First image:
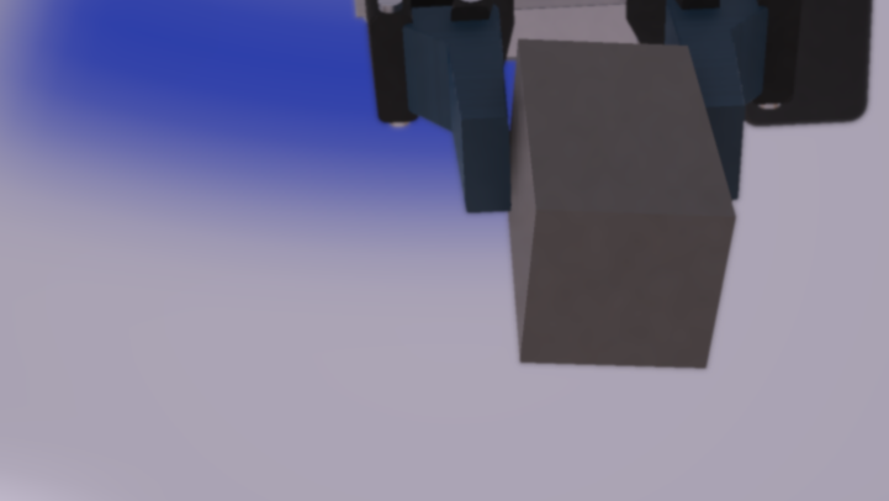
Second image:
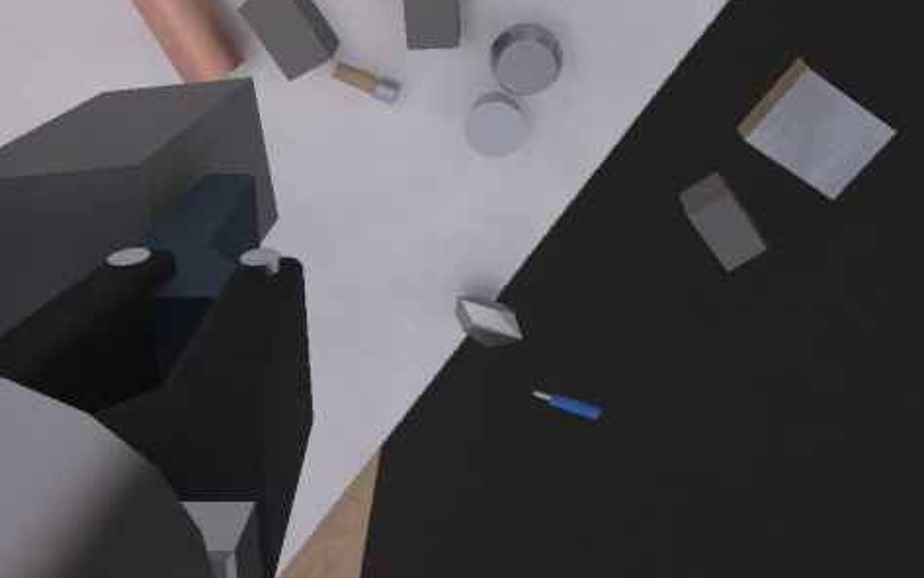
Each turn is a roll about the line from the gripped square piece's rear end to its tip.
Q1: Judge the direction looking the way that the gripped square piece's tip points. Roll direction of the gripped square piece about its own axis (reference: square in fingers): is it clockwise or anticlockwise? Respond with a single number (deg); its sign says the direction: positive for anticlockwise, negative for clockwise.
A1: +6
